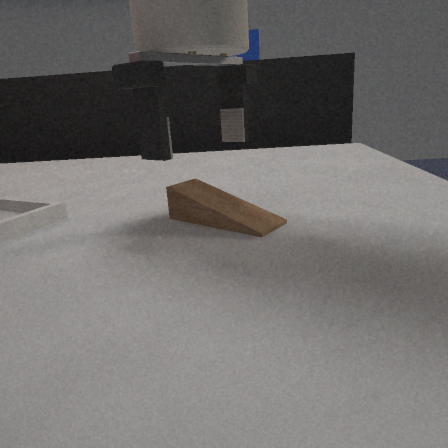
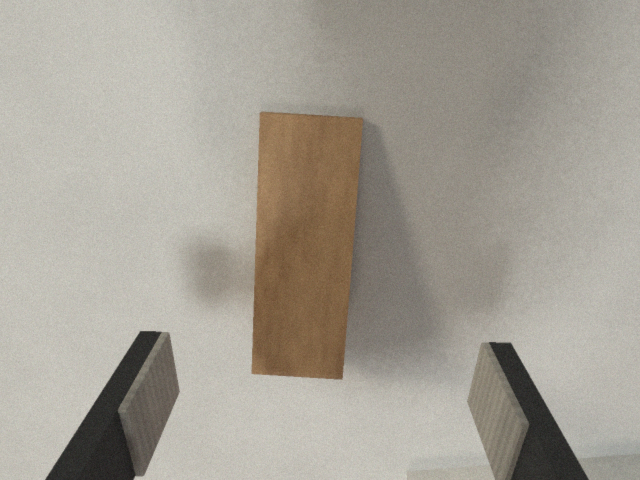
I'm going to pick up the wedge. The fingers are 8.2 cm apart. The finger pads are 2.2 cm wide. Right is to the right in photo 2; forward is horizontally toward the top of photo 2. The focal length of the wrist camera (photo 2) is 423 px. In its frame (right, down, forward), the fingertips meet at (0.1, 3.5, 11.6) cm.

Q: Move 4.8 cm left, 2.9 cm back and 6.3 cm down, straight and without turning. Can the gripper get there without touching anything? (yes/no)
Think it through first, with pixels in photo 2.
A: Path of the gripper's tip: (323, 367) to (218, 314)
Height above the table: 5.7 cm to -0.6 cm
After 6.0 cm, a finger hits the wedge at (346, 321).
Answer: no
